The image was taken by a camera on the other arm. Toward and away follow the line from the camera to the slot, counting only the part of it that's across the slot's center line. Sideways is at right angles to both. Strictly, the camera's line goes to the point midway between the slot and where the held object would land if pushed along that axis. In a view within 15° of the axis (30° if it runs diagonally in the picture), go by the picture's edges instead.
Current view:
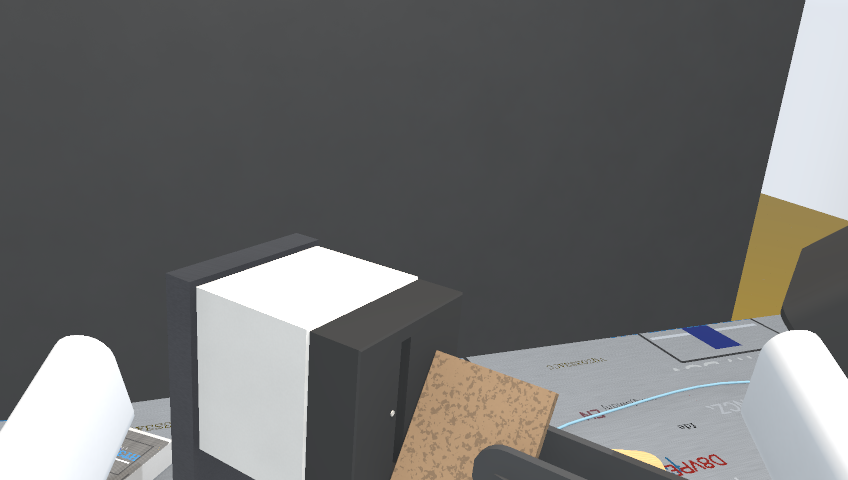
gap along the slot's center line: 0.7 mm
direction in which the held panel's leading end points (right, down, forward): [-0.86, -0.24, 0.44]
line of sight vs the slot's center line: 63°
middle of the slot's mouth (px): (401, 406)
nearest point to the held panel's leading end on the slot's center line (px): (402, 407)
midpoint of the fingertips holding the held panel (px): (489, 450)
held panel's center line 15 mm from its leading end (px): (450, 433)
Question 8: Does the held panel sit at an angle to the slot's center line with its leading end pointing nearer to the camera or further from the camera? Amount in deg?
3° nearer
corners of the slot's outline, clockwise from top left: (401, 342), (411, 336), (400, 465), (391, 473)
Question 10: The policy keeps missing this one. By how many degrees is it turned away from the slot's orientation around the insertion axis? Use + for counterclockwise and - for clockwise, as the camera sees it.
-31°
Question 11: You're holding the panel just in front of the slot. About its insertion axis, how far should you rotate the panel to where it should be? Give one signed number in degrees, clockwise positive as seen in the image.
-31°
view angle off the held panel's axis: 68°
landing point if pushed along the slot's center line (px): (413, 418)
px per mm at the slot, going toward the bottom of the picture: 2.9
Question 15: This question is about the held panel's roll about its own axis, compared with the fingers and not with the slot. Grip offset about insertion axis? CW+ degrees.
+30°
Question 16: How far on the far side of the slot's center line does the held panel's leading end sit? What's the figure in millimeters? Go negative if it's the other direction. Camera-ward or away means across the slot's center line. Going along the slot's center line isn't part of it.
12.7
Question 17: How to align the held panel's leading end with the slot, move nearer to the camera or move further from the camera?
nearer
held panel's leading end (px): (414, 418)
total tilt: 3°
